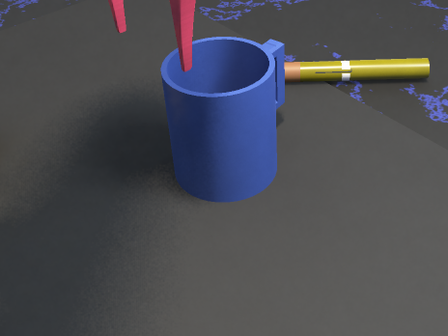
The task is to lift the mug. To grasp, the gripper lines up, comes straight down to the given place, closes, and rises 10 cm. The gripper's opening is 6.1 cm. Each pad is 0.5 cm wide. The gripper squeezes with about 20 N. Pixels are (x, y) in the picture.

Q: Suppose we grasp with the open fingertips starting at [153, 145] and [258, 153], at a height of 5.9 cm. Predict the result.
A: The fingers miss it, and close on air.
